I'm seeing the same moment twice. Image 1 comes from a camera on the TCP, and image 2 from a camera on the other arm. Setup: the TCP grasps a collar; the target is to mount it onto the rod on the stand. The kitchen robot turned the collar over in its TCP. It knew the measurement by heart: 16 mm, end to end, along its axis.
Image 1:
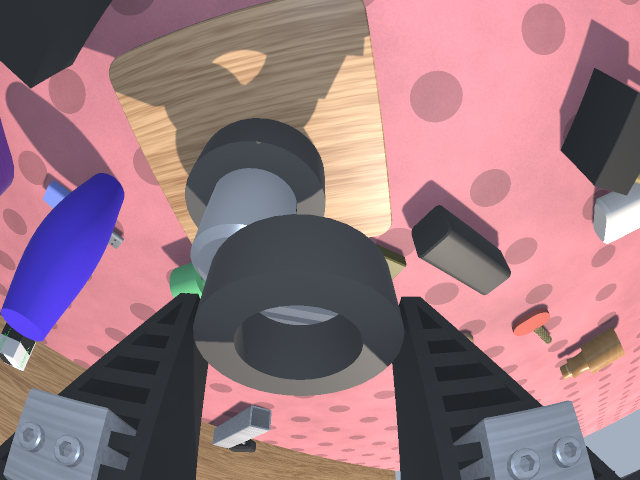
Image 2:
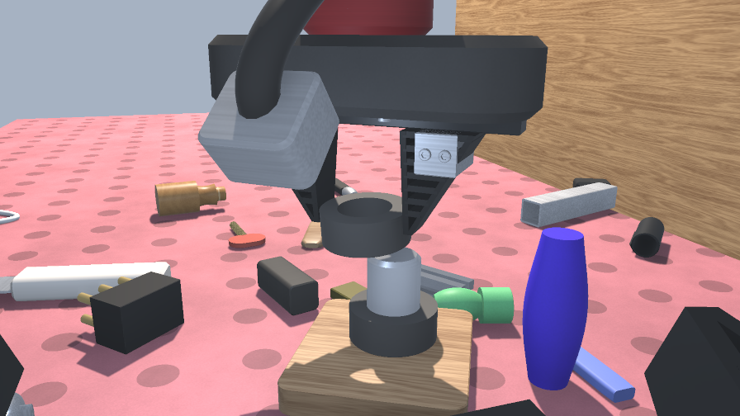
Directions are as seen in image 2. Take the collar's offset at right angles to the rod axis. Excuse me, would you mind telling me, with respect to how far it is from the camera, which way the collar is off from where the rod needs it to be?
Too far from the camera

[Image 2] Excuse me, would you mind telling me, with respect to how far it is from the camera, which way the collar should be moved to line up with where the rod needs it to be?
Nearer the camera

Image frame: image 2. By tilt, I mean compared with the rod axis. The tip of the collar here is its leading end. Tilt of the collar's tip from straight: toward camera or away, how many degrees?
Away, 4.1°

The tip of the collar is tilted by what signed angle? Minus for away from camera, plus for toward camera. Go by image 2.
-4.1°

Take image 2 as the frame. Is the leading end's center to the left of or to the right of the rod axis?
left

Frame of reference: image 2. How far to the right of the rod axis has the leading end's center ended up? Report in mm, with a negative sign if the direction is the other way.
-12.6

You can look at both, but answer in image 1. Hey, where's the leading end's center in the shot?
(299, 290)

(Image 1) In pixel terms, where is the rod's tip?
(238, 269)

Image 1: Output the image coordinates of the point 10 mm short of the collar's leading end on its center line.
(298, 325)

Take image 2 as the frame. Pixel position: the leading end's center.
(366, 239)

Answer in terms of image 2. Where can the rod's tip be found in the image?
(394, 253)

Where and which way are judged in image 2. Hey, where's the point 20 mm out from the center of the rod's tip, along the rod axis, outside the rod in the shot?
(394, 211)

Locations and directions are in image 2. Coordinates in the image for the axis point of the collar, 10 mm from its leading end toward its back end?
(365, 218)

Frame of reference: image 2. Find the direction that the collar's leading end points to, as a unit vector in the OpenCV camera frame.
[0.05, 0.94, 0.35]

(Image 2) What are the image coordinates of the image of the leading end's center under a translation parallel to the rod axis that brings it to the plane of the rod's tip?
(366, 248)

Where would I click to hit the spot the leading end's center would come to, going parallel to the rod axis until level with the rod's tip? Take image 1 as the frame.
(300, 275)
